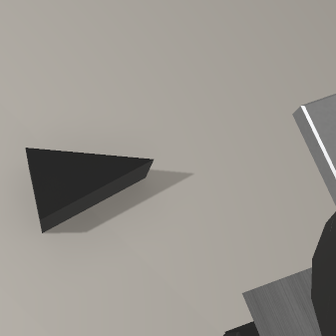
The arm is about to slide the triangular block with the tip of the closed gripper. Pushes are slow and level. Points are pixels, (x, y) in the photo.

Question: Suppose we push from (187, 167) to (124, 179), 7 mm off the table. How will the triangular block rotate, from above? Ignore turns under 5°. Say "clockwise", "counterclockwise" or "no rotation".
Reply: no rotation
